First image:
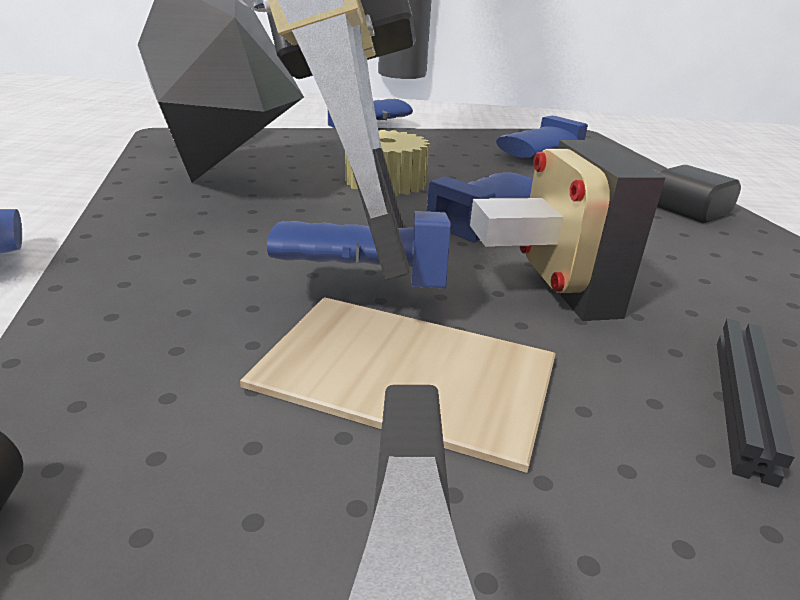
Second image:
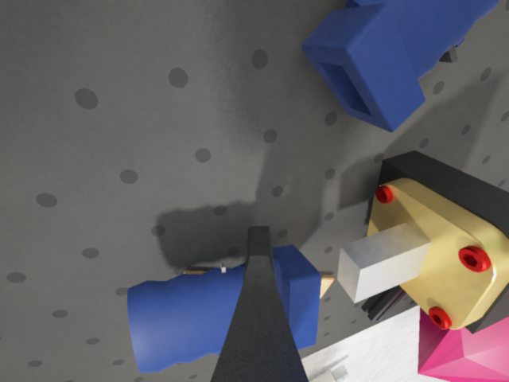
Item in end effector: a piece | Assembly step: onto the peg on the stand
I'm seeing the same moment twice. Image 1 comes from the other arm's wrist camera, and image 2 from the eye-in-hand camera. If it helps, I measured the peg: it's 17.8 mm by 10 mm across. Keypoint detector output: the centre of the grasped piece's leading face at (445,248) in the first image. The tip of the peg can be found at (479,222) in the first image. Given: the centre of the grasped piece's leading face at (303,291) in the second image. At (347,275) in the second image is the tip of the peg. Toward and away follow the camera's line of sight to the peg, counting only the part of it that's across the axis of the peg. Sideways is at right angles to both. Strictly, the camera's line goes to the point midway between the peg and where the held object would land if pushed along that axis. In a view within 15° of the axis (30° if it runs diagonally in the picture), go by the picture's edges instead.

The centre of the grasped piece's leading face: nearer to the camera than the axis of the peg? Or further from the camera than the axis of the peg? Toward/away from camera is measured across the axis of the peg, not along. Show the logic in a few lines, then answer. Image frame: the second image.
The second image: leading end at (303,291), peg at (347,275)
The first image: leading end at (445,248), peg at (479,222)
Let g be the gap along the axis, d the offset away from the second image's camera, and s the offset downward in the second image
s ≈ -0.3 mm
In the second image it looks 16.6 mm out along the axis: 0.92 g + 0.4 d = 16.6
In the first image it looks 8.4 mm across the axis (down is positive): 0.79 d - 0.61 s = 8.4
Solving: g = 13.5 mm, d = 10.4 mm
So: further
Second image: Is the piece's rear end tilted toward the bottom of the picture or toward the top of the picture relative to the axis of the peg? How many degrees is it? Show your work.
Leading end at (303,291)
50 mm back along its center line: (155,327)
If it were straight, that would be at (163,346)
The difference has a component of 20.2 px toward the top of the picture
At about 3.55 px/mm, that's 20.2 / 3.55 = 5.7 mm
Its rear end leans asin(5.7 / 50) = 7° that way, so its leading end points toward the bottom of the picture
So: up, 7°
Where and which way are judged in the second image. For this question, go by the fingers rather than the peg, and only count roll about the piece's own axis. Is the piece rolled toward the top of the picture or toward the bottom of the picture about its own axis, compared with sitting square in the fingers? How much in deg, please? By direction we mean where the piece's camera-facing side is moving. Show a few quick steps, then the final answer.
Across its leading end, its midline runs from (301,323) to (305,256)
Square in the fingers, that would run from (301,323) to (305,256)
So it's rolled about 0°
So: 0°
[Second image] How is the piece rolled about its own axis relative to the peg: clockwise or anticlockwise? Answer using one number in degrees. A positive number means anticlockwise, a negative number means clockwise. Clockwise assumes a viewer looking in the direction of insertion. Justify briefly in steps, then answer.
Across its leading end, its midline runs from (301,323) to (305,256)
Matched to the peg, that would run from (297,314) to (311,263)
So it's rolled about 15° anticlockwise
So: +15
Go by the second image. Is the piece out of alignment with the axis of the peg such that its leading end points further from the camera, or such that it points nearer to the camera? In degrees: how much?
further, 10°
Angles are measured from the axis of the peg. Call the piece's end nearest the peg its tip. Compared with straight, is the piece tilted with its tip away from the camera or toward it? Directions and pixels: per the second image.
It's tilted with its tip away from the camera.
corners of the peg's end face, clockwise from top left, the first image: (473,198), (489,218), (485,246), (469,225)
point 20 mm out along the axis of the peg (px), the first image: (422,223)
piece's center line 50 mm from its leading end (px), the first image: (293,240)
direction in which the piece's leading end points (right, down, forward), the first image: [1.00, 0.05, 0.00]
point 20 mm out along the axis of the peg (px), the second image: (292,296)
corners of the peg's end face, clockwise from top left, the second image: (340,246), (360,269), (354,303), (337,279)
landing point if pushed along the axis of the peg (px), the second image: (336,278)
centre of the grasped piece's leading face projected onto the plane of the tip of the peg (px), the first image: (485,247)
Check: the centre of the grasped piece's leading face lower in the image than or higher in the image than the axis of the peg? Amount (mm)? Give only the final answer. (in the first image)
lower, 8.5 mm
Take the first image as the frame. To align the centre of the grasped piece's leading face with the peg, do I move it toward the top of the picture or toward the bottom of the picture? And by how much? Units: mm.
up, 8.5 mm
